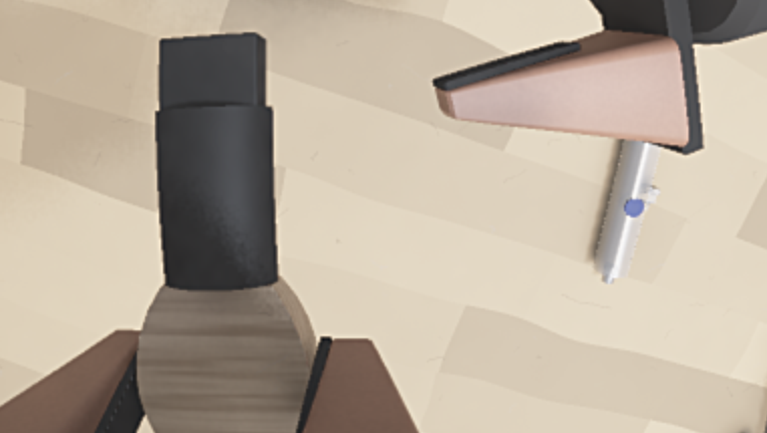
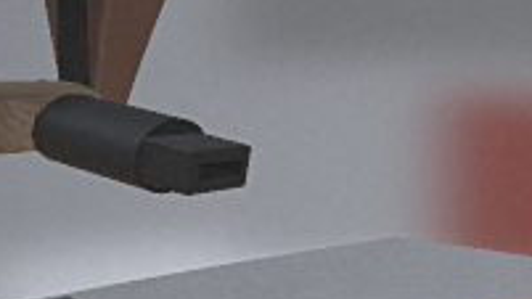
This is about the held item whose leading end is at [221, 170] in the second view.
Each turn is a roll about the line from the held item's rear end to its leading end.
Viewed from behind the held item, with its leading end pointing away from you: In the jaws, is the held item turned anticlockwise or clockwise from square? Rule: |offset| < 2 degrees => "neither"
Clockwise
